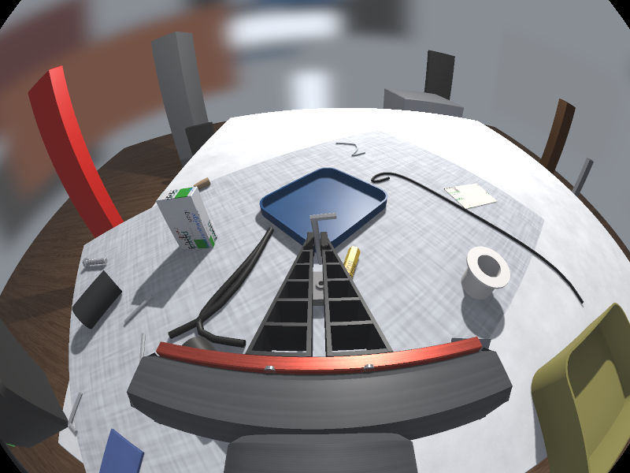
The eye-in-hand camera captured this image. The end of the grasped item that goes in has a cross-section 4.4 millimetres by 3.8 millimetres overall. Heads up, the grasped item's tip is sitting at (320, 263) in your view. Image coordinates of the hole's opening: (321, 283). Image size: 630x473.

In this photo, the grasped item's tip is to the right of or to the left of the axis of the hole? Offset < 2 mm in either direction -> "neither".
neither
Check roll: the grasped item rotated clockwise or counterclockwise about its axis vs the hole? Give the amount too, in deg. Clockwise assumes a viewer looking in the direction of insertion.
Hard to tell from this view: probably between 30° clockwise and 25° counterclockwise. I'd look again from closer, or from another side.
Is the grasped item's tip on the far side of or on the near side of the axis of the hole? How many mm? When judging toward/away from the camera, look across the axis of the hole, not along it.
Near side, 1 mm
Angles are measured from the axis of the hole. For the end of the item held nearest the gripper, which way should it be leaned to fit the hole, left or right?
right
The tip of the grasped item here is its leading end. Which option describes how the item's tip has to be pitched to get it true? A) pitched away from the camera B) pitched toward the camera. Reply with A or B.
A
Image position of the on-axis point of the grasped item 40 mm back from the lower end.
(314, 219)
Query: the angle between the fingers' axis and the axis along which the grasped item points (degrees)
81°
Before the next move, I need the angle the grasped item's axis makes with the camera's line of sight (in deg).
44°
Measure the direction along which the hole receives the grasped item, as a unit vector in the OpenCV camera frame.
[0.04, 0.72, 0.69]
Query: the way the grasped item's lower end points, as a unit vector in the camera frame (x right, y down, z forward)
[0.13, 0.77, 0.63]
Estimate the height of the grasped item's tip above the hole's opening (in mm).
28 mm
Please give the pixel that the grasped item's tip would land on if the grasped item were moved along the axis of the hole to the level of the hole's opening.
(321, 284)
